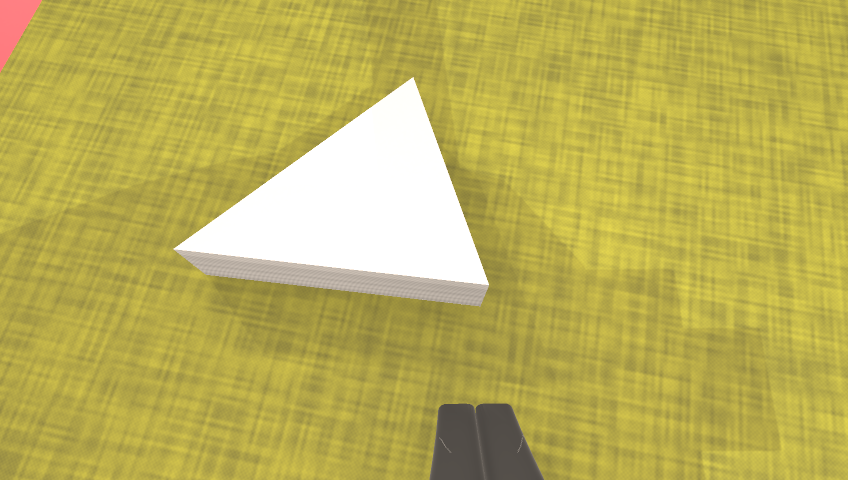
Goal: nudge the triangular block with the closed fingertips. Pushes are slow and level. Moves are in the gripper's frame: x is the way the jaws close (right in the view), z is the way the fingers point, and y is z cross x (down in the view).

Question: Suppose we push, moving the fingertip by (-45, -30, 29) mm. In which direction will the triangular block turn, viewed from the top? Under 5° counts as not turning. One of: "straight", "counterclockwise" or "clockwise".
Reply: clockwise
